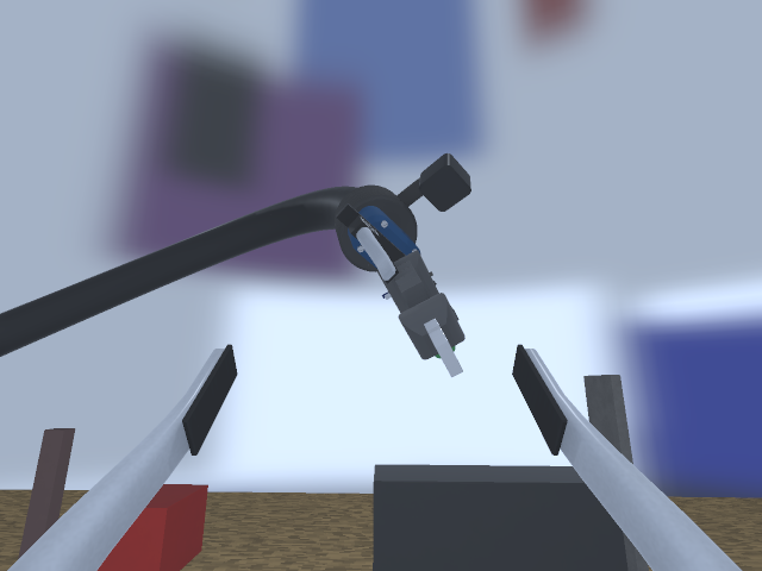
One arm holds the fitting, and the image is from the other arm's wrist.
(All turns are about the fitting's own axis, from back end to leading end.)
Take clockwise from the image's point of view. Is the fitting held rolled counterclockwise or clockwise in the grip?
clockwise
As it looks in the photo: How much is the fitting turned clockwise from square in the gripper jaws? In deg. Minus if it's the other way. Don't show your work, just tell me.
+19
